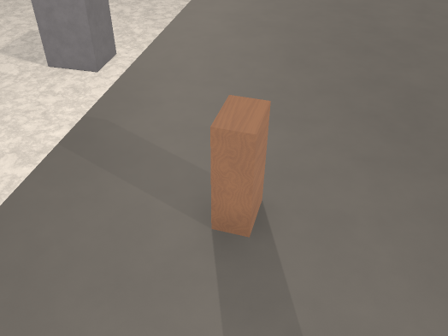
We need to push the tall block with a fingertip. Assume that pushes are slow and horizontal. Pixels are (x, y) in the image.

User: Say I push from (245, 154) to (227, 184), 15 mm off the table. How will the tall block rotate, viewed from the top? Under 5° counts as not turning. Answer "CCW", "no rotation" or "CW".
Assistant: CCW

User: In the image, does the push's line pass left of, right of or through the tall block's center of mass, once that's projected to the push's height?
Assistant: Left of it

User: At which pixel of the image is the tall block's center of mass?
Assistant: (239, 168)

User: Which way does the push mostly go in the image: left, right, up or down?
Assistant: down
